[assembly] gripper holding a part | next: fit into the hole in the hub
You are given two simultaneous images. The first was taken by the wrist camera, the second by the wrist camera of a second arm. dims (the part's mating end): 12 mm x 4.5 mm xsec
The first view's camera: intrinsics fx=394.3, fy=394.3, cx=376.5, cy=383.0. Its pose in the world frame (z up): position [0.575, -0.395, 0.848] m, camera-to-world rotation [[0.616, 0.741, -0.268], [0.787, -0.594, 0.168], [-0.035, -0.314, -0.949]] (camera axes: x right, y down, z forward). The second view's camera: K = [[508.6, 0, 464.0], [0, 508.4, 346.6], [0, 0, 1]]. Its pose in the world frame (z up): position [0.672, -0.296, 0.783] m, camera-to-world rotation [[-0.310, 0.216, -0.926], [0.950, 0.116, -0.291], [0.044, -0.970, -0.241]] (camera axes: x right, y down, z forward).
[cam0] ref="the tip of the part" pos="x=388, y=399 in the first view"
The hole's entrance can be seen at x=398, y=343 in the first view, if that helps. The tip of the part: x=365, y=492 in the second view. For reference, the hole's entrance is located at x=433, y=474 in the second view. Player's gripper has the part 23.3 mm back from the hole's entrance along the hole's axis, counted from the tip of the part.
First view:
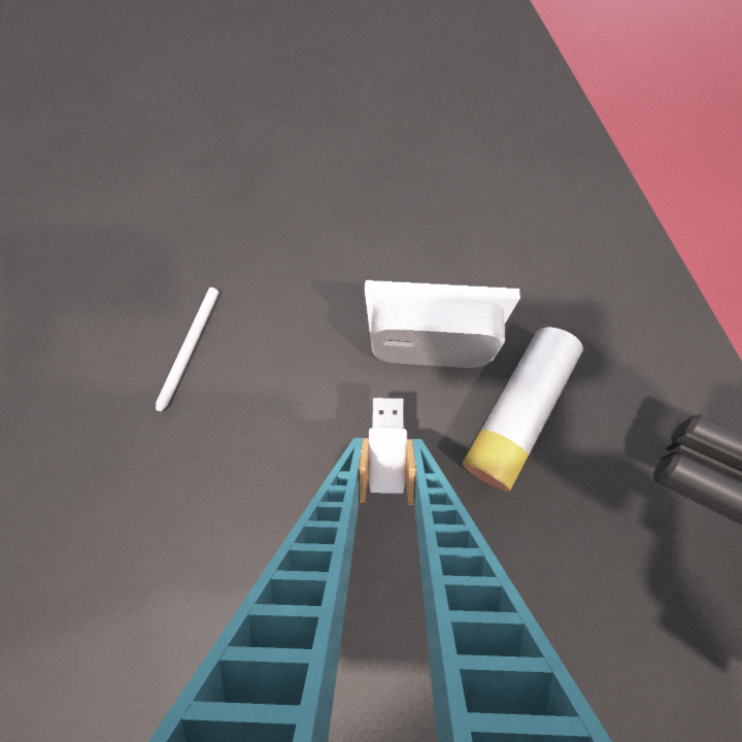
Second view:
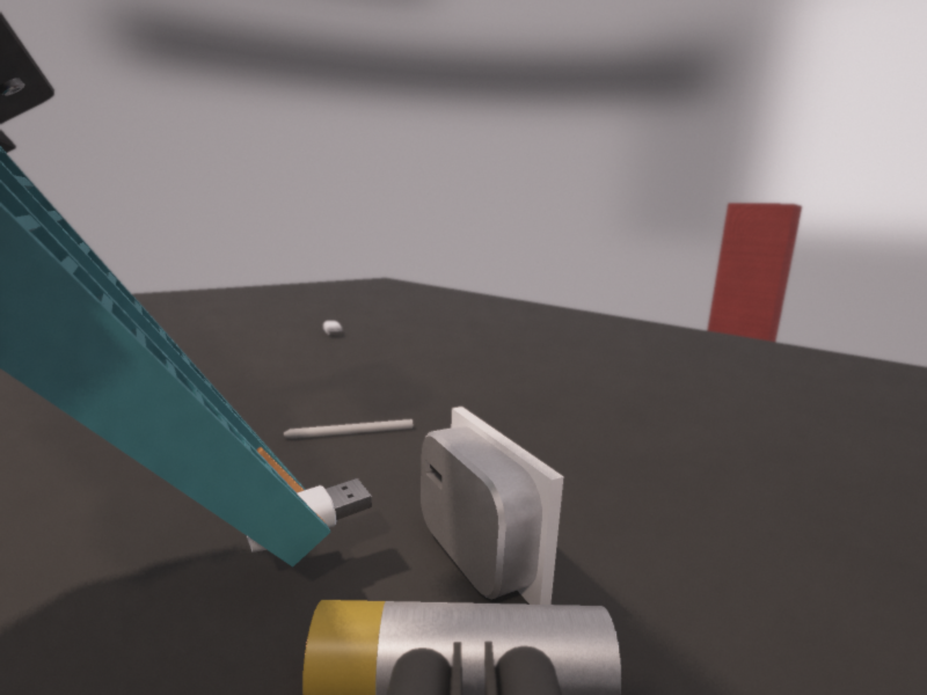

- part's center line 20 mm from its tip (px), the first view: x=387, y=450
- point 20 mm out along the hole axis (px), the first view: x=394, y=389
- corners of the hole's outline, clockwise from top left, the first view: x=382, y=339, x=414, y=341, x=413, y=347, x=382, y=345
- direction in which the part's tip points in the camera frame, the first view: [0.02, -0.98, 0.22]
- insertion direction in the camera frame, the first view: [0.08, -0.95, 0.31]
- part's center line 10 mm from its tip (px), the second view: x=334, y=502
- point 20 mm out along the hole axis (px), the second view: x=377, y=487
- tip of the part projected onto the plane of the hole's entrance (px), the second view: x=430, y=477
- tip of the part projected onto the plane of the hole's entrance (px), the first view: x=392, y=345
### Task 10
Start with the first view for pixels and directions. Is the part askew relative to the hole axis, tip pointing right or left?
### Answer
left
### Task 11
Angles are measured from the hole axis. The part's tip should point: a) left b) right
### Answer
b
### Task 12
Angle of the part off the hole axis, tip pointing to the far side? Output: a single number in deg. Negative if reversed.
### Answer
-5
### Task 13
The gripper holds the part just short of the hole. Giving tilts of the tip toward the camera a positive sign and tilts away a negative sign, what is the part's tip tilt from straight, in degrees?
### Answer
+5°
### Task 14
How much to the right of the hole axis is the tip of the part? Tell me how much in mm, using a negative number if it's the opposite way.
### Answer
-2
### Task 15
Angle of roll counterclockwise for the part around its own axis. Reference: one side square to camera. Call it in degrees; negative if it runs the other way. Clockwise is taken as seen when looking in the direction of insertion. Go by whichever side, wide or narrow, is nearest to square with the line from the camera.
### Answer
0
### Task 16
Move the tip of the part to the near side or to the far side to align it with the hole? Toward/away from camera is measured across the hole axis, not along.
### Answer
near side
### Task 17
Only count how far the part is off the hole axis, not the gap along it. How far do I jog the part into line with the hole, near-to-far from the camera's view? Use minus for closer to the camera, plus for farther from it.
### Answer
-2 mm
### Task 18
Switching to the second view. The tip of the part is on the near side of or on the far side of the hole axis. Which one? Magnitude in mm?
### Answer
far side, 3 mm
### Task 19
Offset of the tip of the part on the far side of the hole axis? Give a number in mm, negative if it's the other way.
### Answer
3
